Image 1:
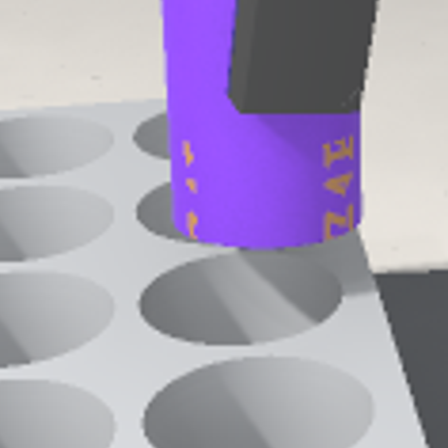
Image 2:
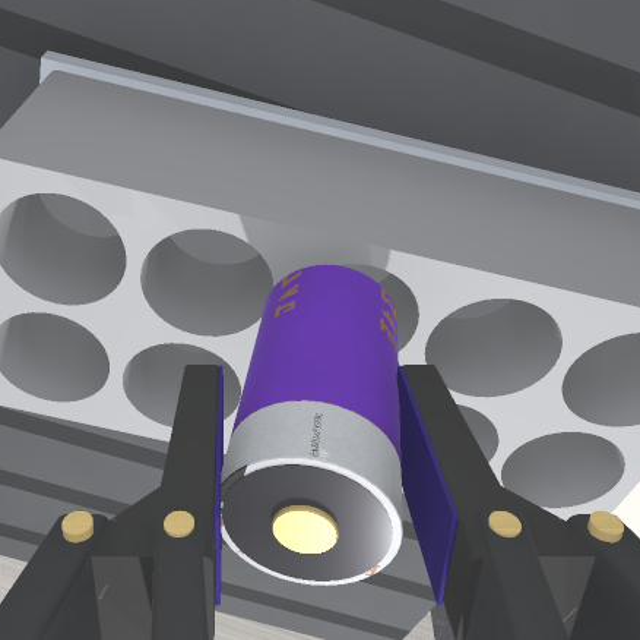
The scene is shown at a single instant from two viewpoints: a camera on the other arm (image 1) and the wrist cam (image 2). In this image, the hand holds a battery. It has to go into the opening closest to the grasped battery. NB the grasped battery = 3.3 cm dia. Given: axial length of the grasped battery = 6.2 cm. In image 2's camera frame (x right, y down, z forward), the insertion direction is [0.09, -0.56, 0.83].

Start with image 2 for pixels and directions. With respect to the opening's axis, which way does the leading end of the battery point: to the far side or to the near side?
Far side
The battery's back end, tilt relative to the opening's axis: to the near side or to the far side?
Near side
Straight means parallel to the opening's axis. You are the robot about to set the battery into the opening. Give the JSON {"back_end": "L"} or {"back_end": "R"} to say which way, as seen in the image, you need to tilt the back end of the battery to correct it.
{"back_end": "R"}
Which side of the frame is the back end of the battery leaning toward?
Left
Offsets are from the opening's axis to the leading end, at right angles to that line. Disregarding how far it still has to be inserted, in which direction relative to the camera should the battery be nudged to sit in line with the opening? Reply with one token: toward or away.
away
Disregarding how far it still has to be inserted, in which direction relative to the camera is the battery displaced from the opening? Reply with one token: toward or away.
toward
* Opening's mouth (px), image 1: [241, 296]
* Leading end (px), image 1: [268, 219]
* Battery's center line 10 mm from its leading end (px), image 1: [266, 164]
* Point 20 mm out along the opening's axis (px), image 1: [233, 190]
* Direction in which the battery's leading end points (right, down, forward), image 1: [0.00, 0.92, 0.39]
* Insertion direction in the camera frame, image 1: [0.02, 0.87, 0.49]
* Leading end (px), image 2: [329, 320]
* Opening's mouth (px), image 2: [350, 318]
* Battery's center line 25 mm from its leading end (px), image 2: [321, 387]
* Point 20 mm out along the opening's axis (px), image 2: [355, 371]
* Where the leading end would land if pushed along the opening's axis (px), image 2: [328, 294]
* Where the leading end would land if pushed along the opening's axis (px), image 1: [271, 273]
